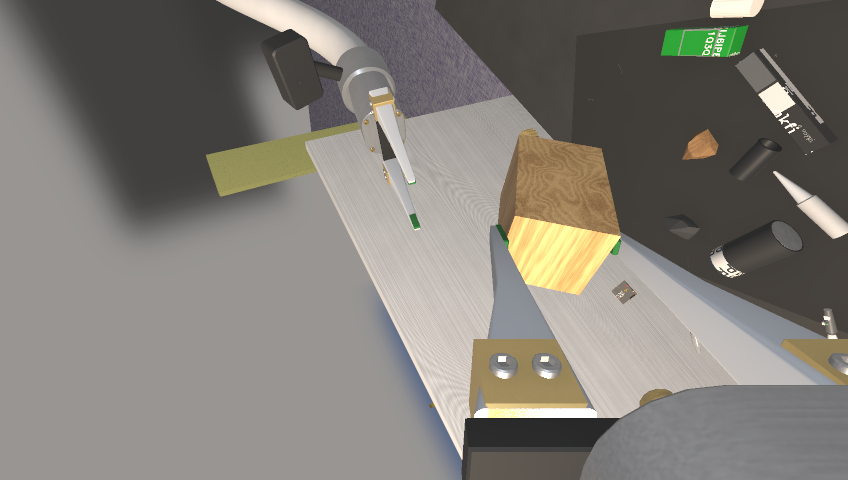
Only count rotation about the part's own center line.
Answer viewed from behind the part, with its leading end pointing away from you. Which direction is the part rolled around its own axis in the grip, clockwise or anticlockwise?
clockwise

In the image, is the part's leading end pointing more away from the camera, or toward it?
away

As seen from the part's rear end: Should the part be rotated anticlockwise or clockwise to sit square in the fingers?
anticlockwise
